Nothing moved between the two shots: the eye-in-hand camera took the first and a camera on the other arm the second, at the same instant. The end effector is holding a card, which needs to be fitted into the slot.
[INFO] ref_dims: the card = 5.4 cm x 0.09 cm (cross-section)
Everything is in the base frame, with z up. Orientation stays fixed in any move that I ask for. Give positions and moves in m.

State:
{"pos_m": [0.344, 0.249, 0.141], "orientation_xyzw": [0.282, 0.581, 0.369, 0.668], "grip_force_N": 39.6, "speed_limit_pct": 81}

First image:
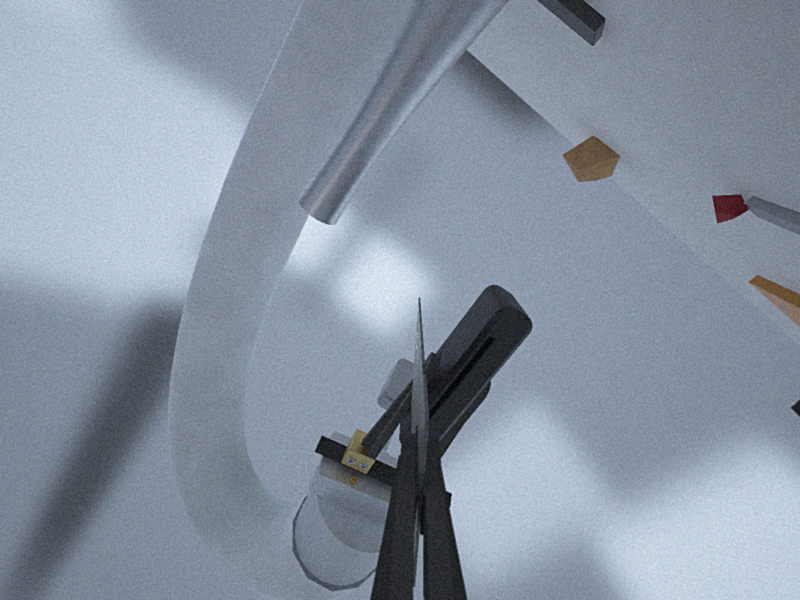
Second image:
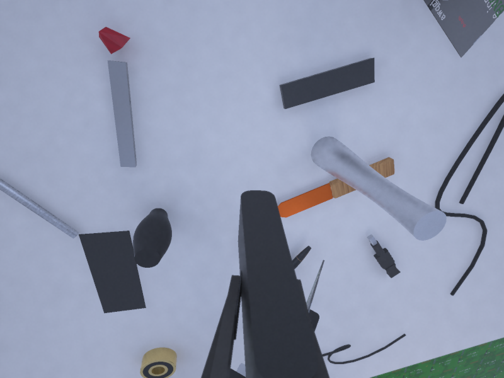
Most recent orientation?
[0.282, 0.581, 0.369, 0.668]
